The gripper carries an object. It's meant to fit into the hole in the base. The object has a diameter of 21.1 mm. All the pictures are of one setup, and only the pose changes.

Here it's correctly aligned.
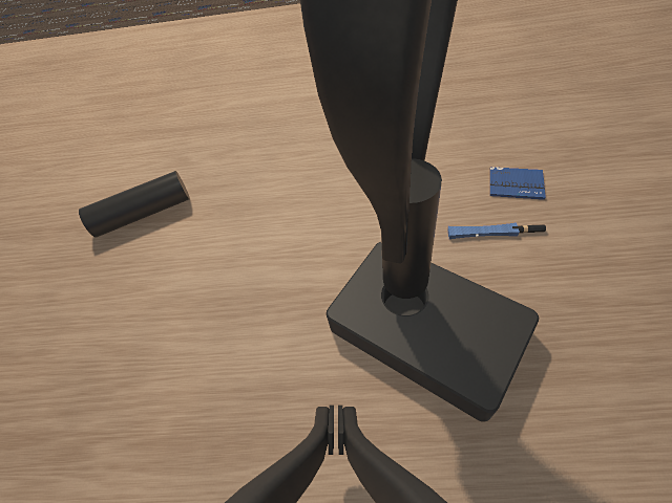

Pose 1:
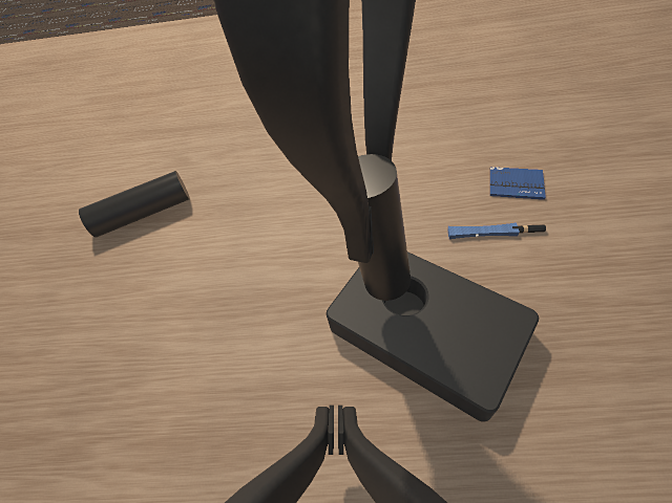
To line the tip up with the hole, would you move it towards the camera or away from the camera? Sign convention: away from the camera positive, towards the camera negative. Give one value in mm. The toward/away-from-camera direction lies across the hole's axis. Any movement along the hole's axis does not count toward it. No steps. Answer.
4.2

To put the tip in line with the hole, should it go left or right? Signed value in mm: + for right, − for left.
8.2
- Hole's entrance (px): (404, 295)
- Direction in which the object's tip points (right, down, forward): [0.21, 0.59, 0.78]

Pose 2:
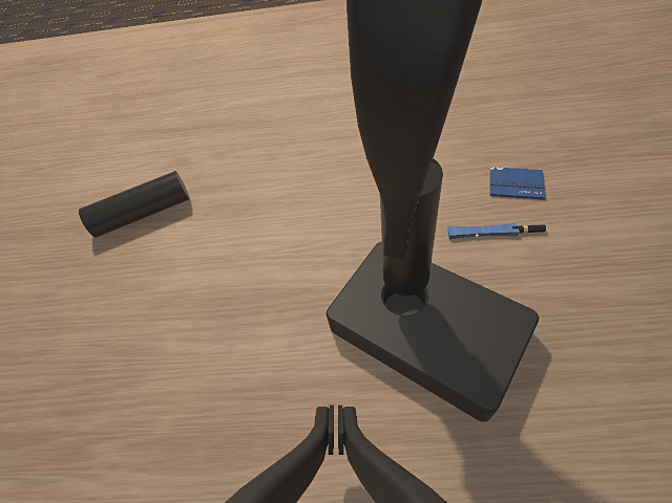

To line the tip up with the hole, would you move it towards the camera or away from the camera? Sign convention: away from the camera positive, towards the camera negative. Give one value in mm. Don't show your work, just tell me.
0.0

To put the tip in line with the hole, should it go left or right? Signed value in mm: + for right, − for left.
-0.2
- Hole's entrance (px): (404, 295)
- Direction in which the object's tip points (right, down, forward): [0.12, 0.58, 0.81]
